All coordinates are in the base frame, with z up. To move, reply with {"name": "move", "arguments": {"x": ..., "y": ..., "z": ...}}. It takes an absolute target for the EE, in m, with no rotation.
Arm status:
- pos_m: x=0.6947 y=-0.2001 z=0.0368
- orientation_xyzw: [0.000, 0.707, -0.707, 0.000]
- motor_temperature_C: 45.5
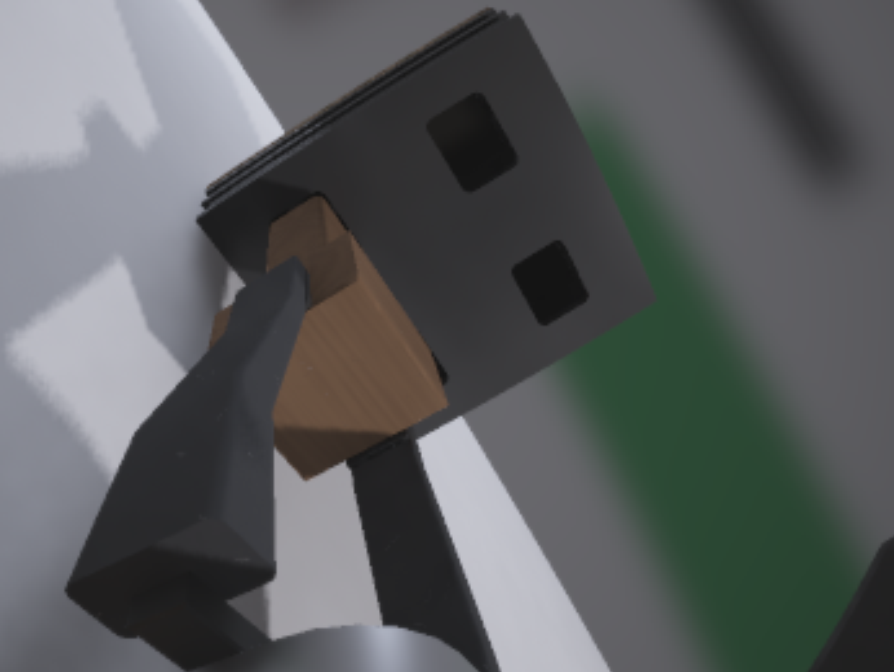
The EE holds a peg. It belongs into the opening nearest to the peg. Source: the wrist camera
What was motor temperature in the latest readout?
45.5 C

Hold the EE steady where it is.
{"name": "move", "arguments": {"x": 0.6947, "y": -0.2001, "z": 0.0368}}
